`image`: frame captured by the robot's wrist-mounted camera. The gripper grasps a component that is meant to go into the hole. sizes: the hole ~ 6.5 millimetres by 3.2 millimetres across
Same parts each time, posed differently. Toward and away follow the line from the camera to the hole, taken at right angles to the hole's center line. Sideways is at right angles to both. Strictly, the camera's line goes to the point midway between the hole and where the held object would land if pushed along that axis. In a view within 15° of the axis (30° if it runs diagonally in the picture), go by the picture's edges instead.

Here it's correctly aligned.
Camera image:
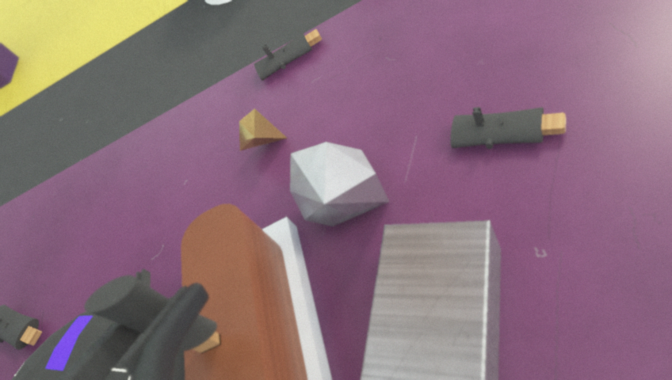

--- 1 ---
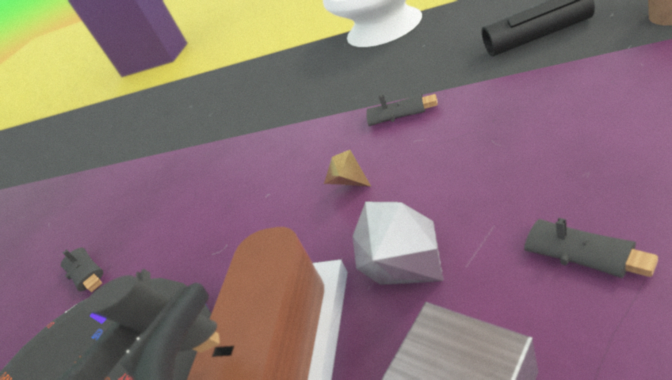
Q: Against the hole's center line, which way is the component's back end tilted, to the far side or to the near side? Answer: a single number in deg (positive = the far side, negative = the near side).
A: -5.7

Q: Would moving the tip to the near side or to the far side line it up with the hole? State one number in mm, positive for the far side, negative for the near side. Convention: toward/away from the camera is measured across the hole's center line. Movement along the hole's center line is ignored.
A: +1

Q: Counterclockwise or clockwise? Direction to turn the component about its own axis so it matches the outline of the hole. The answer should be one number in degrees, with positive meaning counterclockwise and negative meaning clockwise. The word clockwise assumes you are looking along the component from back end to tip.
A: -17.7

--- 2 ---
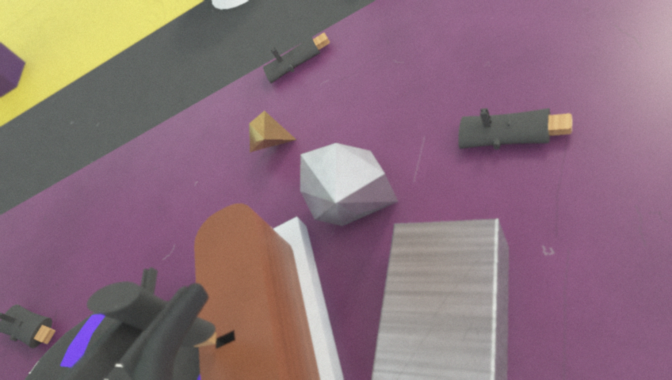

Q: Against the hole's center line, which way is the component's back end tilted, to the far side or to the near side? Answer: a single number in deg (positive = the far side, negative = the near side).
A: -5.5

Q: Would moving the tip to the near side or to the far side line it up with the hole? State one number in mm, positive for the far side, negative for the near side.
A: -3

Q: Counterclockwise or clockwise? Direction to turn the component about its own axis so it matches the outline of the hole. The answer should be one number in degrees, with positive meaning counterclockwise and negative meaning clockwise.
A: +13.1
